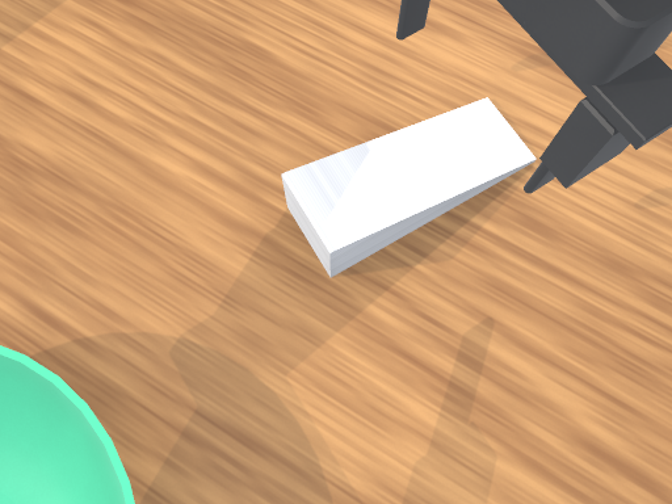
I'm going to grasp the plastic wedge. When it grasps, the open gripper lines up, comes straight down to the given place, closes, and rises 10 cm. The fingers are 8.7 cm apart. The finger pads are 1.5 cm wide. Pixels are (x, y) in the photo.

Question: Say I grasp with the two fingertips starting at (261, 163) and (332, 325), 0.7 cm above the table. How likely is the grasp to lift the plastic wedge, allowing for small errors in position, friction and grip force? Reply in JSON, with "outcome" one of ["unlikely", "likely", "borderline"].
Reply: {"outcome": "borderline"}
